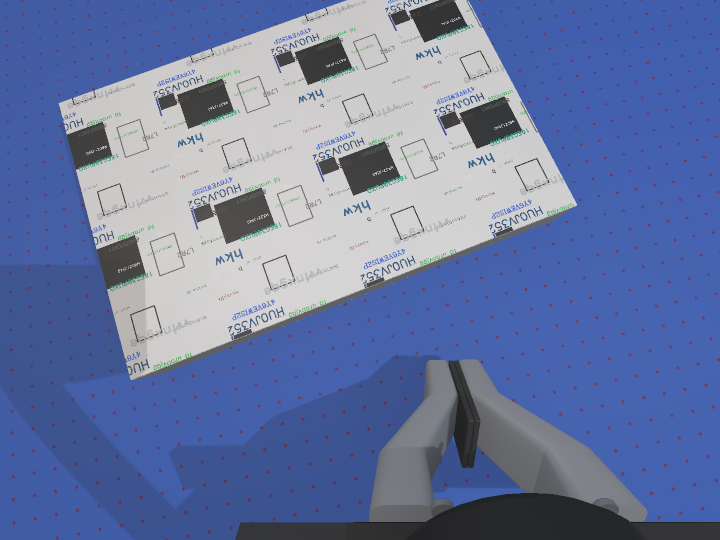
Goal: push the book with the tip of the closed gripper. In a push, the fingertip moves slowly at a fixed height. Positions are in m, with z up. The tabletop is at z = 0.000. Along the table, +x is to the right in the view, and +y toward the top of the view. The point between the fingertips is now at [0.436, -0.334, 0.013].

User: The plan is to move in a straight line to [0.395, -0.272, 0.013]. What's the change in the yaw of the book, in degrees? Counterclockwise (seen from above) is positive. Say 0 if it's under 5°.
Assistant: 0
